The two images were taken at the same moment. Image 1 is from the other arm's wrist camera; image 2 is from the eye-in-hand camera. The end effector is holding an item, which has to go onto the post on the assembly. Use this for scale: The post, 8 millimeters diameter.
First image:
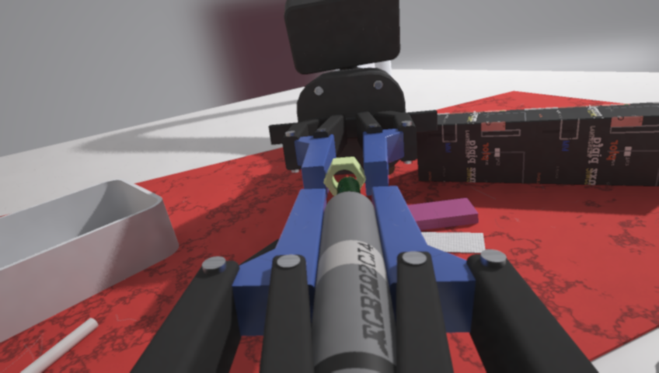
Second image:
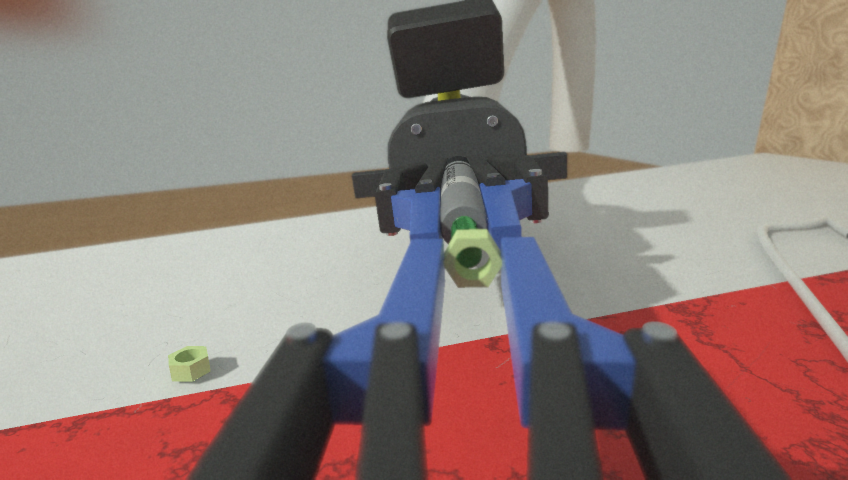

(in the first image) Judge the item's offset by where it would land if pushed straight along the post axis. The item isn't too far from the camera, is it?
No, it isn't.
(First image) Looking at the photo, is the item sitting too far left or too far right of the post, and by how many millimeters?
Too far left, 1 mm
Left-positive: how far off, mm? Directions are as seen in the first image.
1 mm
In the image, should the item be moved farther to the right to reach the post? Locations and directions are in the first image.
Yes
